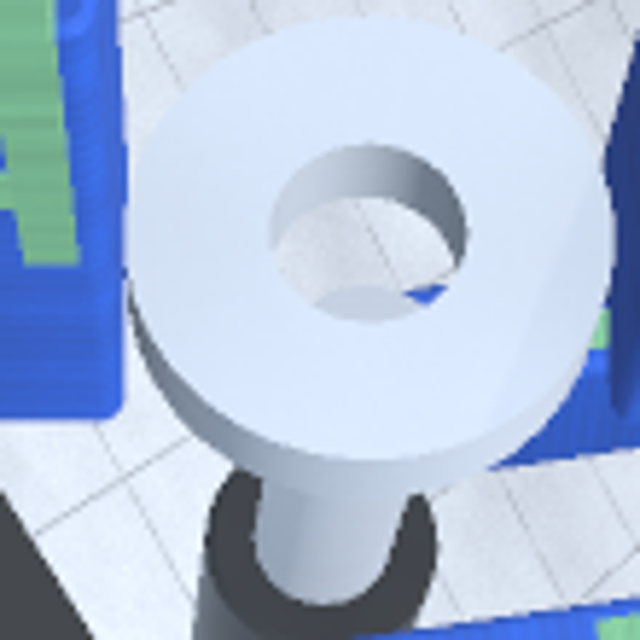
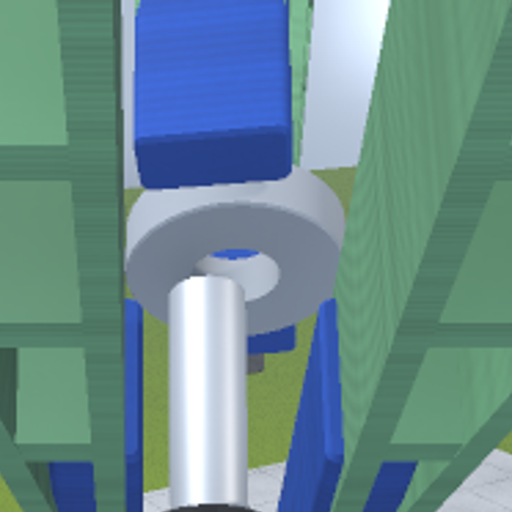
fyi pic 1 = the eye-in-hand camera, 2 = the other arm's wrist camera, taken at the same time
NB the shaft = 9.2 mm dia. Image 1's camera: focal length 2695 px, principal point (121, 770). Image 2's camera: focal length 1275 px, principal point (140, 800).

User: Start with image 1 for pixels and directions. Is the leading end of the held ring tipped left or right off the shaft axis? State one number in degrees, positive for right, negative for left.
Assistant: 3

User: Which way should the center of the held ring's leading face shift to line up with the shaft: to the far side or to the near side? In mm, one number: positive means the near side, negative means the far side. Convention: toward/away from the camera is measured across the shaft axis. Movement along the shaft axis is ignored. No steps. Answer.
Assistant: 3.2

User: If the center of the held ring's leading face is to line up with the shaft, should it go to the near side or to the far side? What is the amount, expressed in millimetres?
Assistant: near side, 3.2 mm

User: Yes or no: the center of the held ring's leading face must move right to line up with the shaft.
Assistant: yes

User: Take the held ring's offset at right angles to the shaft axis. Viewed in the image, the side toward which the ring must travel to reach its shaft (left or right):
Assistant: Right
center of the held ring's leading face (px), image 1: (362, 282)
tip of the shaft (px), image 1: (368, 358)
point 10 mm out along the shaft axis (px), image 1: (388, 280)
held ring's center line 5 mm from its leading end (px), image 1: (367, 241)
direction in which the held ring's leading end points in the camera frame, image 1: [0.03, 0.27, 0.96]
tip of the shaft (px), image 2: (207, 297)
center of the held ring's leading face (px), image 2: (235, 276)
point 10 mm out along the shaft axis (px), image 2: (206, 221)
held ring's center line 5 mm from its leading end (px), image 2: (235, 240)
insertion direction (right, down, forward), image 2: [0.00, 0.99, -0.16]
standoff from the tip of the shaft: 2.8 mm
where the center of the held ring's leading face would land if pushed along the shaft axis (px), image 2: (235, 297)
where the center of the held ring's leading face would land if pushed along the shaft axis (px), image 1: (357, 303)
